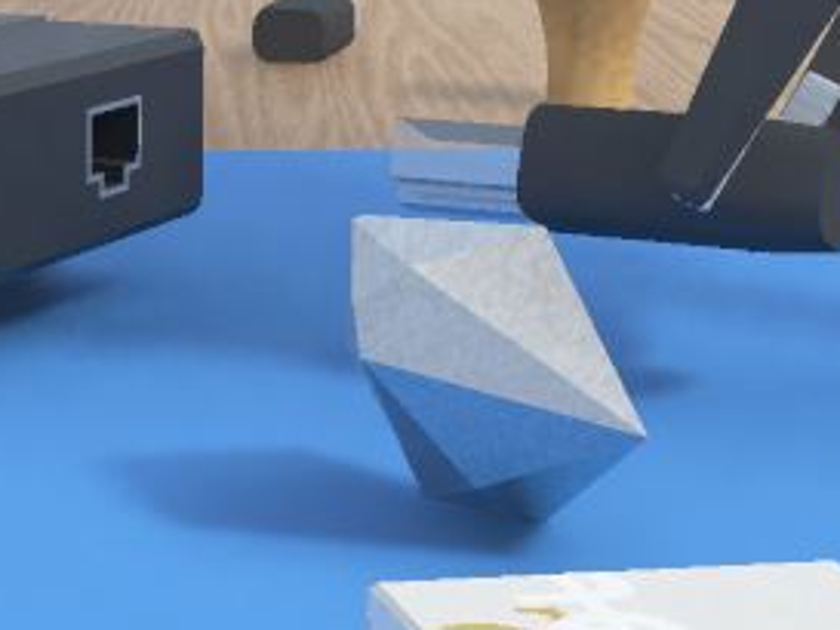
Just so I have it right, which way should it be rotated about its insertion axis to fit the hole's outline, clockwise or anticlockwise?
Anticlockwise

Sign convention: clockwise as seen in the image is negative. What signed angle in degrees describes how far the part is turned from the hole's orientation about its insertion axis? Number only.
-20.7
